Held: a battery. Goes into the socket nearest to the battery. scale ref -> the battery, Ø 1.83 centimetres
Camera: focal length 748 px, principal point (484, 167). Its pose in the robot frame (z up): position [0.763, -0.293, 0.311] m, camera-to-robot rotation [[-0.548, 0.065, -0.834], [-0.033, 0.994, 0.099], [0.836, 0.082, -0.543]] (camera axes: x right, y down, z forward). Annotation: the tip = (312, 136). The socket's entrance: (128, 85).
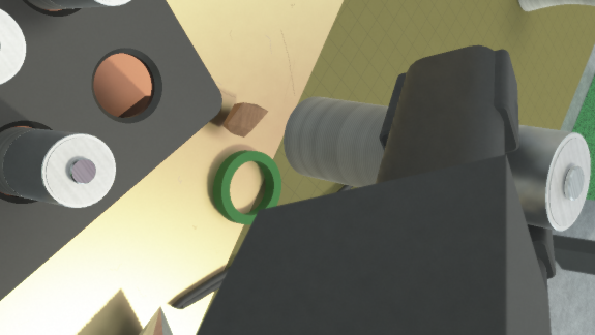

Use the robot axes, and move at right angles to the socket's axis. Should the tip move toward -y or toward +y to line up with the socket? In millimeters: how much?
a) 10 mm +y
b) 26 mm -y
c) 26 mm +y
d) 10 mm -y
d

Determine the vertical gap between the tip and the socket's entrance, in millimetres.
83 mm

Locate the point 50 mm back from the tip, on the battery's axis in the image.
(500, 169)

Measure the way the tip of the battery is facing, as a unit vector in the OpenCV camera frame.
[-0.84, -0.15, 0.51]

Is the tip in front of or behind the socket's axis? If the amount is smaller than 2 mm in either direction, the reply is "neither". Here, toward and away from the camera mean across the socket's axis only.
In front

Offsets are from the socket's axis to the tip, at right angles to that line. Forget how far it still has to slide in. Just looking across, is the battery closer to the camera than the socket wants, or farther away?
closer

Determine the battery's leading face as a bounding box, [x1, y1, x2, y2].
[282, 96, 340, 175]

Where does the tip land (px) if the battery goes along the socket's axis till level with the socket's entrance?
(108, 119)

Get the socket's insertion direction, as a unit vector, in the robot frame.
[0.00, 0.00, -1.00]

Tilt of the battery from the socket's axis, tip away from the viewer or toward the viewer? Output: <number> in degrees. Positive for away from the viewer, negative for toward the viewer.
-1.6

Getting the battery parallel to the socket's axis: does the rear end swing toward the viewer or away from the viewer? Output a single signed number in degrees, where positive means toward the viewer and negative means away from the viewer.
1.6

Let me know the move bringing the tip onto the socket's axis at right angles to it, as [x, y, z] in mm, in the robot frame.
[-6.2, -9.7, 0.0]

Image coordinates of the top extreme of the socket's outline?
(129, 53)

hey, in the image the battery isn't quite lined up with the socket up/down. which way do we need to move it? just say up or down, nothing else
up

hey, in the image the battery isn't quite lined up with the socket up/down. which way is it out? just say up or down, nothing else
down

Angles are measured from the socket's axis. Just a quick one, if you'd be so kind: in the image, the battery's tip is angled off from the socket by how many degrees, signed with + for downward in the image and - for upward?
-4.0°

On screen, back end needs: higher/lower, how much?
Higher, 4.0°

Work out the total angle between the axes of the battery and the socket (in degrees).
4.3°
